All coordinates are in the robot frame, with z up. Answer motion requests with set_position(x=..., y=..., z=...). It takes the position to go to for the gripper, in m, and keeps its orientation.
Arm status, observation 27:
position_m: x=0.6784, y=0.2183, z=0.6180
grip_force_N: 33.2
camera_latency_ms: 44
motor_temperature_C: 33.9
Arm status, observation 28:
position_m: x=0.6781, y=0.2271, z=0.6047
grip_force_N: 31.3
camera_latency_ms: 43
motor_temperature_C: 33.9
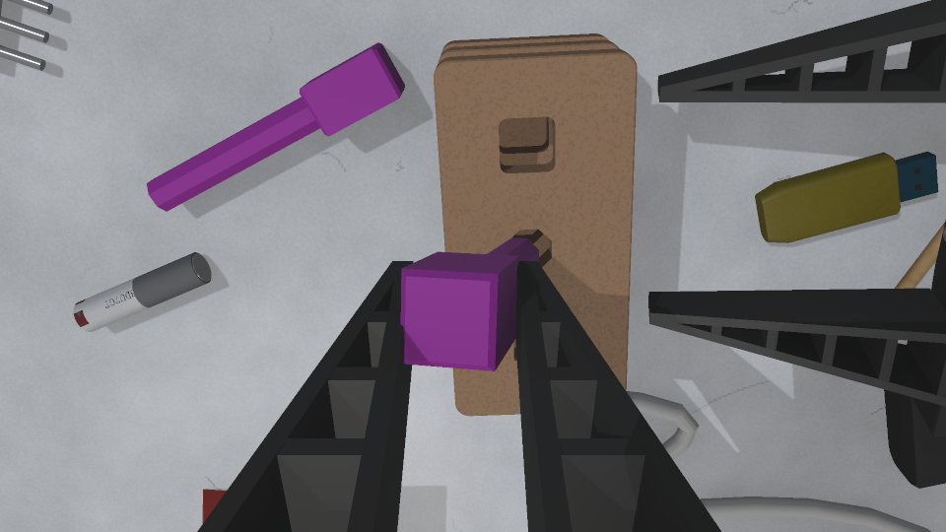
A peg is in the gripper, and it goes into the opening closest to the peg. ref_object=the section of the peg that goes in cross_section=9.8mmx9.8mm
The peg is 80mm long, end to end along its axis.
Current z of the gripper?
0.6047 m
